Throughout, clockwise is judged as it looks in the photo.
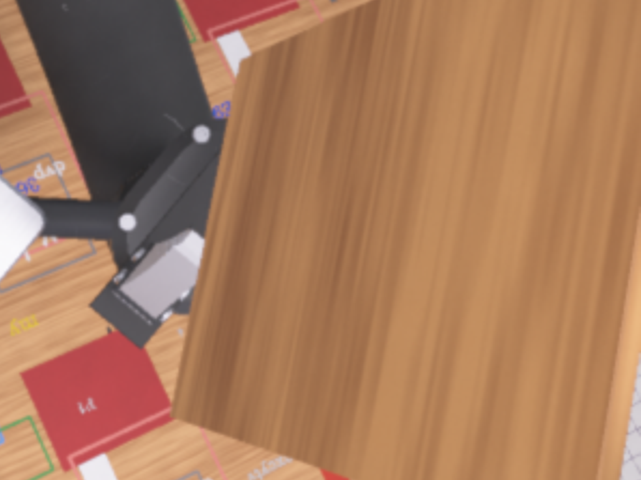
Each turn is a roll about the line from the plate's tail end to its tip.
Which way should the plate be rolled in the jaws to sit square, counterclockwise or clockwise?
Counterclockwise

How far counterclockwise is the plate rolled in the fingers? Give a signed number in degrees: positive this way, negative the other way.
-10.7
